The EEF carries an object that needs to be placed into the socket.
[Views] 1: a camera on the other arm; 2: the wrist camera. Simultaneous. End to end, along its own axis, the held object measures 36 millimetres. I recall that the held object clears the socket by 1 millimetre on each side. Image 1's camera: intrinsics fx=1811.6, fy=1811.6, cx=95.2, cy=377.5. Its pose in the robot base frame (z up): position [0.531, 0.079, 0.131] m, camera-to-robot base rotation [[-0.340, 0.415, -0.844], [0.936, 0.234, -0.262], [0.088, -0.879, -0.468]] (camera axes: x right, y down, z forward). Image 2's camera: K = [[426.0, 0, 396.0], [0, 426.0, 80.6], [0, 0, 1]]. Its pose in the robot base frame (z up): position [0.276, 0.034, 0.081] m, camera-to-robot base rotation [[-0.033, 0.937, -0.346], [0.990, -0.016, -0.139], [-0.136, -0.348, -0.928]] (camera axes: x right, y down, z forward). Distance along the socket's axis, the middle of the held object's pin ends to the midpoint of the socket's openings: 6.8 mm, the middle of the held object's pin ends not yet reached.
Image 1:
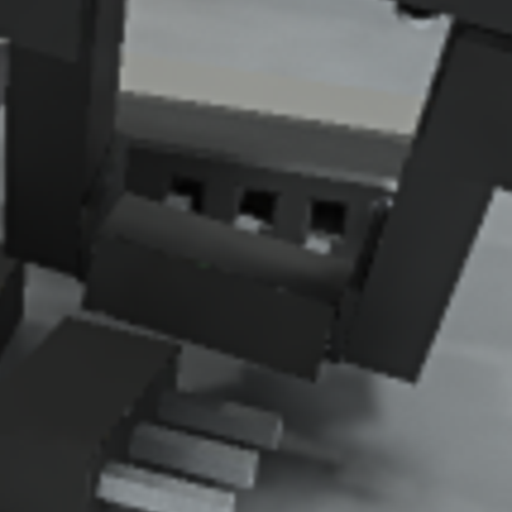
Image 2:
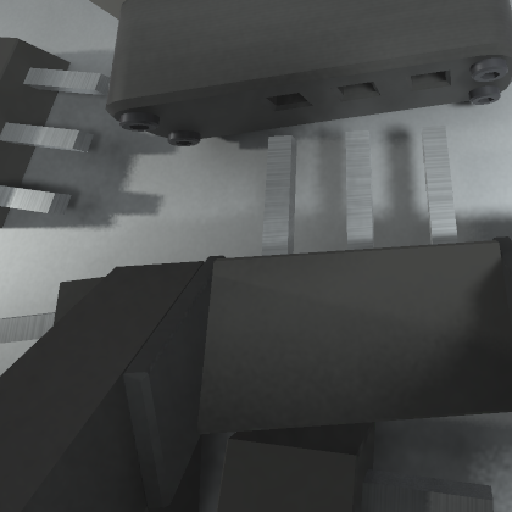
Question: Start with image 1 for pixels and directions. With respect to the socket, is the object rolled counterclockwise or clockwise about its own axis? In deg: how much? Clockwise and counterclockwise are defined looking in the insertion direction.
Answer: 7° clockwise
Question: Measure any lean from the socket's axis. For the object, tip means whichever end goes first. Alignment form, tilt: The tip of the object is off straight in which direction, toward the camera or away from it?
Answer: The tip is off straight by 2° away from the camera.
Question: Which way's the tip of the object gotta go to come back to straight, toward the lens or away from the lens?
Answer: Toward
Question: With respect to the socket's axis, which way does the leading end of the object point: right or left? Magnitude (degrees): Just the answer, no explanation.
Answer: 3° right
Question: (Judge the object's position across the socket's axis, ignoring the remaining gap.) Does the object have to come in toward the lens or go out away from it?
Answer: in
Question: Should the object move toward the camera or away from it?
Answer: toward
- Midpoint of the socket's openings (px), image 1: [255, 208]
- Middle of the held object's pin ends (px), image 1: [247, 227]
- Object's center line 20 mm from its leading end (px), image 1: [225, 270]
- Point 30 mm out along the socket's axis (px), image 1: [230, 278]
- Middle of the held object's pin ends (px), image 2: [358, 134]
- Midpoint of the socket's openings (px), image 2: [356, 92]
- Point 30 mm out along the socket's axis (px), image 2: [371, 295]
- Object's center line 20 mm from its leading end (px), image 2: [361, 270]
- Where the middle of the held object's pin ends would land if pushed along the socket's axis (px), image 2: [355, 94]
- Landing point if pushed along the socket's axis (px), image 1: [252, 212]
